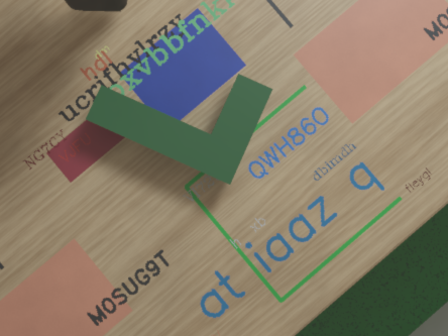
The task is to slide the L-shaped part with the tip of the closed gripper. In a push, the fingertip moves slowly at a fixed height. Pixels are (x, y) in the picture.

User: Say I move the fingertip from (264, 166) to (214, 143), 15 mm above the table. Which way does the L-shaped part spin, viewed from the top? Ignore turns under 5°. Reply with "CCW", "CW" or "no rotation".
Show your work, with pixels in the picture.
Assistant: In the picture, it goes mostly left.
The center of mass is at (188, 128).
The push's line passes through the center of mass.
Pushing left, through the center of mass, slides it with almost no turn.
Answer: no rotation
